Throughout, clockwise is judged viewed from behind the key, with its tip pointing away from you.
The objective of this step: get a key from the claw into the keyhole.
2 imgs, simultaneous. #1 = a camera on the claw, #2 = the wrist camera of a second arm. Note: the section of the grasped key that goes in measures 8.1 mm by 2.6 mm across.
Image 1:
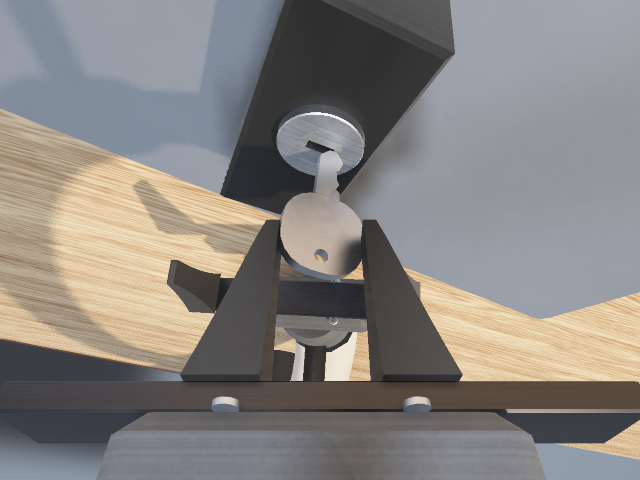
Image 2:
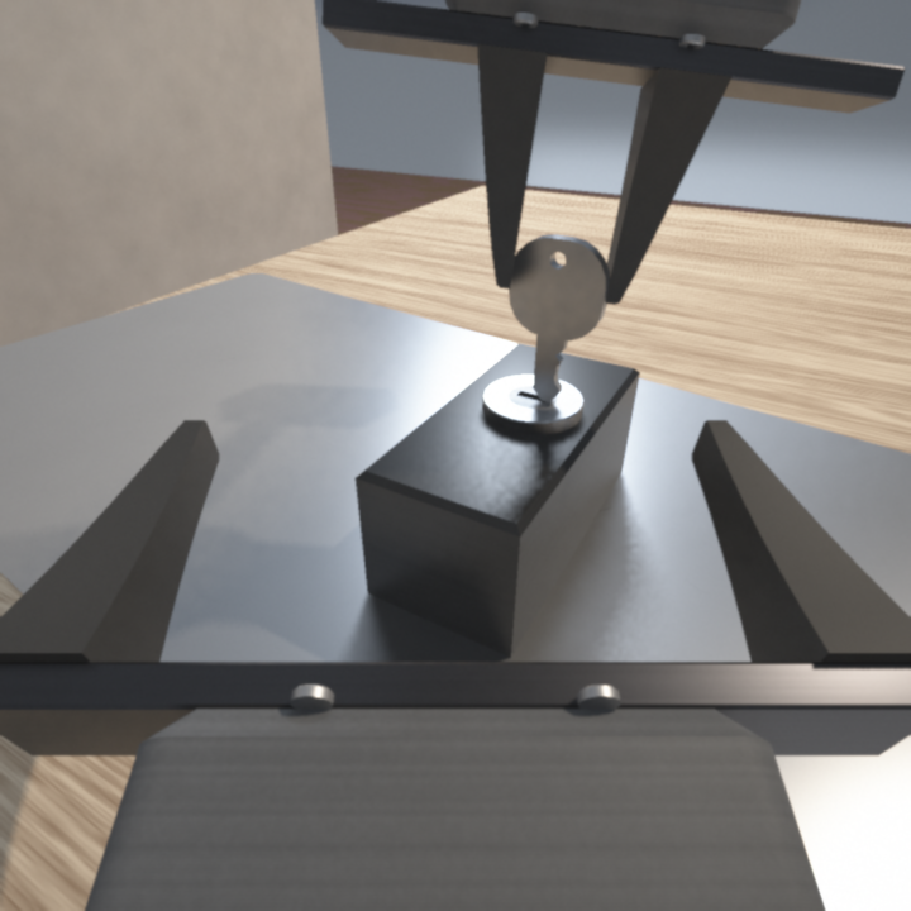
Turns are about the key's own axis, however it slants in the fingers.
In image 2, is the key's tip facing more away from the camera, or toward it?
away

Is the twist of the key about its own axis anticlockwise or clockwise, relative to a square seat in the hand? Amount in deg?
22 degrees clockwise

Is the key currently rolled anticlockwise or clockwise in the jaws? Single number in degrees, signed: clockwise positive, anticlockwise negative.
22
